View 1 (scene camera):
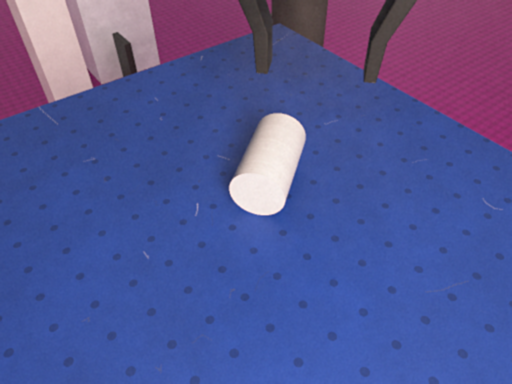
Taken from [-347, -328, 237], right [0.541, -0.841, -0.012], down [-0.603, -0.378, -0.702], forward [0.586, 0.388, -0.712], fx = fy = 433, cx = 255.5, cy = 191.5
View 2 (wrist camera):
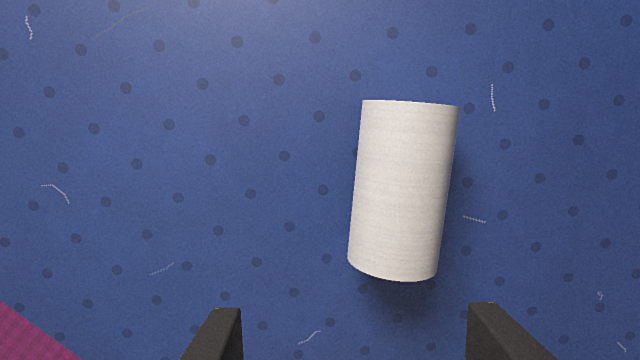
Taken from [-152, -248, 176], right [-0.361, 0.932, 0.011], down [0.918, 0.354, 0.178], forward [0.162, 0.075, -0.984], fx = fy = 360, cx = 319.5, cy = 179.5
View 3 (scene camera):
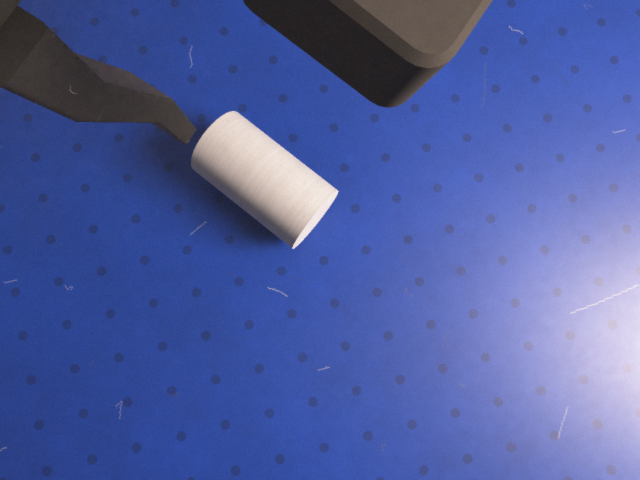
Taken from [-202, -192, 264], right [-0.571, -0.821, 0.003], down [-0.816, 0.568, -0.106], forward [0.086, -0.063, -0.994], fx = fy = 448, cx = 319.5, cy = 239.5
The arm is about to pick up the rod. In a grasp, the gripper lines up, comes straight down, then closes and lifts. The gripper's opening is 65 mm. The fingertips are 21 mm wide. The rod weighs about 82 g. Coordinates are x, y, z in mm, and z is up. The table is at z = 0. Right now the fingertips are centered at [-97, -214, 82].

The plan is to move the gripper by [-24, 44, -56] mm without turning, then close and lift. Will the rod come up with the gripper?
No.

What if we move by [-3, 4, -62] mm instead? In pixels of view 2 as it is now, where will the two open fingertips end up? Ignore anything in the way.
[280, 255] and [421, 252]

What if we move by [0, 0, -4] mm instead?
[245, 333] and [461, 328]

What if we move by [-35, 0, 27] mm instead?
[273, 275] and [596, 269]

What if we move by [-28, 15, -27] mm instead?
[324, 240] and [507, 236]

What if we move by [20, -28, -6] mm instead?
[139, 355] and [350, 351]
